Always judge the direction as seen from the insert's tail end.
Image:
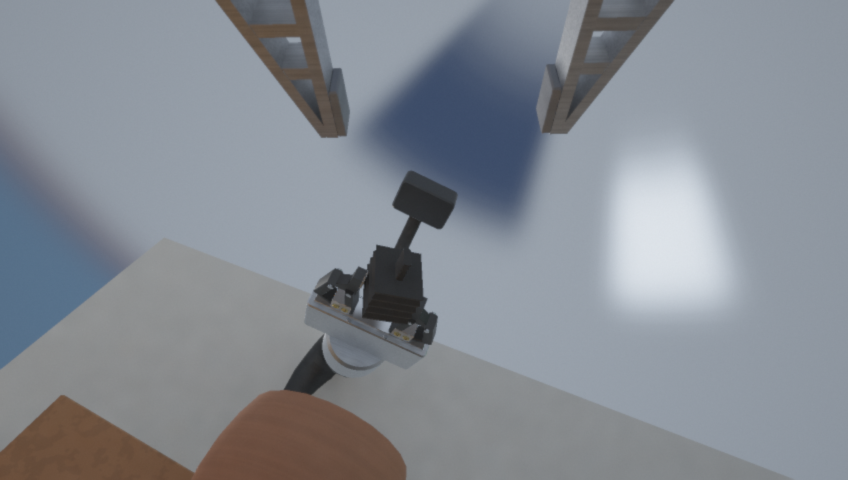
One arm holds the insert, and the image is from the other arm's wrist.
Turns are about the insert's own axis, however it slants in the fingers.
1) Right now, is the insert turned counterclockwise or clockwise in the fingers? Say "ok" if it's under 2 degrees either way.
clockwise
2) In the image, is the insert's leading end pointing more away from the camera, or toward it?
toward
